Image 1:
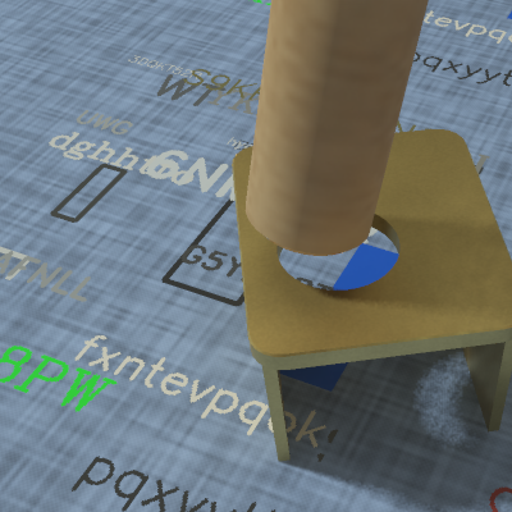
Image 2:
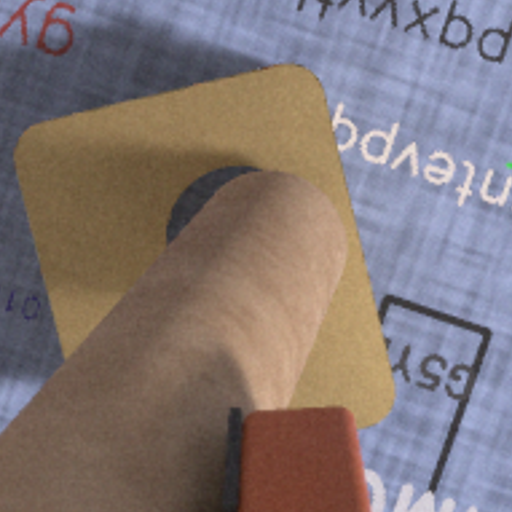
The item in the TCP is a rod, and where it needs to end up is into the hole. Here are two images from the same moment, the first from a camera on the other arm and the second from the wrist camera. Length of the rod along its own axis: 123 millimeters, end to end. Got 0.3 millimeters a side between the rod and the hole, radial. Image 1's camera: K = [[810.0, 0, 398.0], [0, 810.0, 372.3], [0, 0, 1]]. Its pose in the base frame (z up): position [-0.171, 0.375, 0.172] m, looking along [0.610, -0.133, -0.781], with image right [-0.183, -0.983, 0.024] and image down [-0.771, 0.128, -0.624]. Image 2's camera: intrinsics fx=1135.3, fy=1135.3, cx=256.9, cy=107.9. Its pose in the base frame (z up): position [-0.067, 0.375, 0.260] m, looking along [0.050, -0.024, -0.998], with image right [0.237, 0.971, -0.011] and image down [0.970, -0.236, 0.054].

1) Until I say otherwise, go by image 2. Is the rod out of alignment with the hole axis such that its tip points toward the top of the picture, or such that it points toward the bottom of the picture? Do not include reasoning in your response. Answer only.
Up
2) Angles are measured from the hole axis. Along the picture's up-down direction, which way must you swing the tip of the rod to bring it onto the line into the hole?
Downward
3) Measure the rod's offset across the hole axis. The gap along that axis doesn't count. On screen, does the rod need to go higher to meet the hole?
No
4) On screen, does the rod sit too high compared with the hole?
Yes
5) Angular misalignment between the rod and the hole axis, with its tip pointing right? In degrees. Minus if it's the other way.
12
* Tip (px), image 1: (307, 223)
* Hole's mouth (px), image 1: (338, 246)
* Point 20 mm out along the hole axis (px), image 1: (335, 175)
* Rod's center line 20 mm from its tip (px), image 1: (322, 142)
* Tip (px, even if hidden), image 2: (274, 240)
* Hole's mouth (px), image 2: (239, 239)
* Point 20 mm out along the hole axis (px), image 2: (236, 258)
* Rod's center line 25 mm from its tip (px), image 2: (243, 288)
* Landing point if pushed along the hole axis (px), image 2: (274, 233)
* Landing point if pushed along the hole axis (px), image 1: (309, 247)
